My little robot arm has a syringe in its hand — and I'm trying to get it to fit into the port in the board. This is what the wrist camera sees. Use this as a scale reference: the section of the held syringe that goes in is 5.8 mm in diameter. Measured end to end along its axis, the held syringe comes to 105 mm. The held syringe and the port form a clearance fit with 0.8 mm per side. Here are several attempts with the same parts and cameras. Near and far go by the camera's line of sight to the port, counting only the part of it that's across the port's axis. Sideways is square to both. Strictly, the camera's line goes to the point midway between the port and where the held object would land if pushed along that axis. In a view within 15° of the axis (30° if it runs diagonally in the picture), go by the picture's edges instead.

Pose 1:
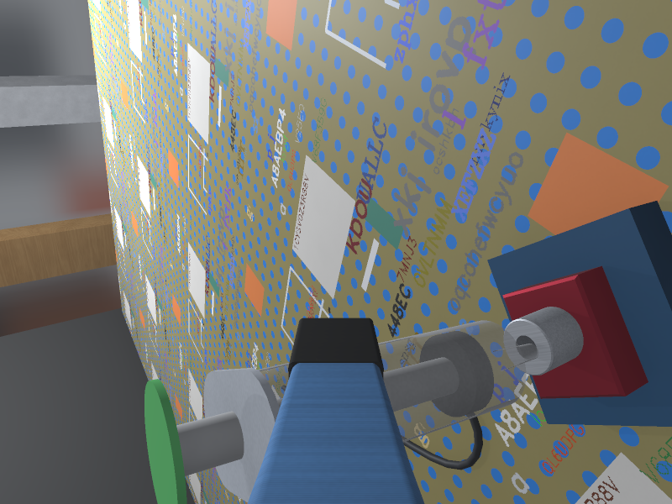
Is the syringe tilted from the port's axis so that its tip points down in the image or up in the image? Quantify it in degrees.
6° down
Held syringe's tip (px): [531, 351]

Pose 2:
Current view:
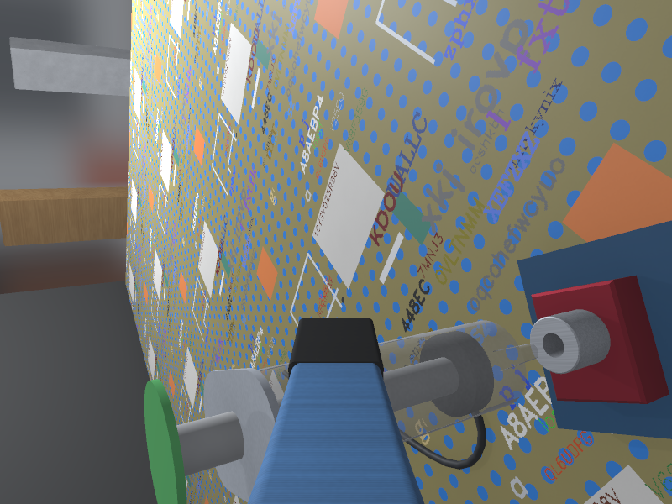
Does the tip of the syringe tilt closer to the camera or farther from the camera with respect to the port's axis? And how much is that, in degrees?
0°
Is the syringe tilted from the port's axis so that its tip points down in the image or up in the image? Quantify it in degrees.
0°
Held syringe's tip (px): [531, 351]
